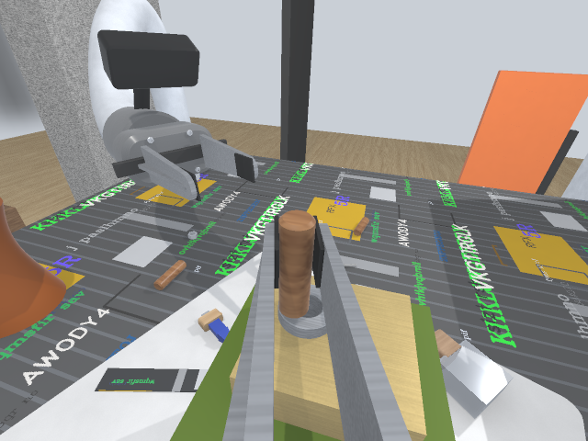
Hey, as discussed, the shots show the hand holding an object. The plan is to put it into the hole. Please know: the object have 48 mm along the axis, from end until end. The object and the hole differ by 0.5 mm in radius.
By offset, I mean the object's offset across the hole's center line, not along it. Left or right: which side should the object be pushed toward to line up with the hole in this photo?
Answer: right
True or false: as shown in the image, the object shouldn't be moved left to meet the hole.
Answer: True
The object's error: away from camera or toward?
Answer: Toward the camera.
